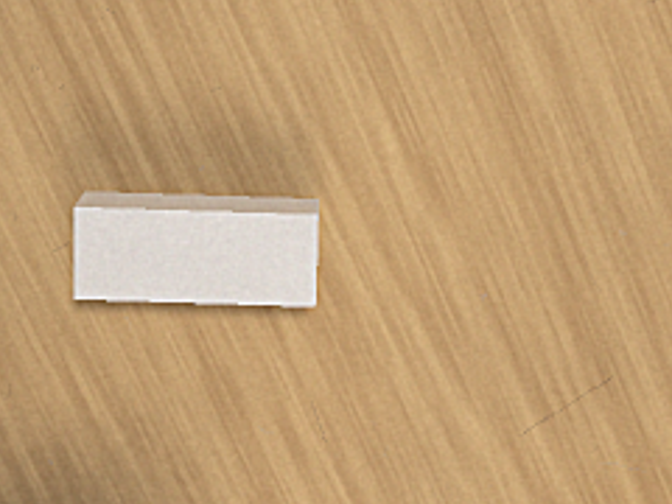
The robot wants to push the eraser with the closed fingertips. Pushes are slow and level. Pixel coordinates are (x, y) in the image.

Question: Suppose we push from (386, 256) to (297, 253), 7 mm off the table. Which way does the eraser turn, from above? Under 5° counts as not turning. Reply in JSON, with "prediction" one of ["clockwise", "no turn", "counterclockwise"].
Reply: {"prediction": "no turn"}
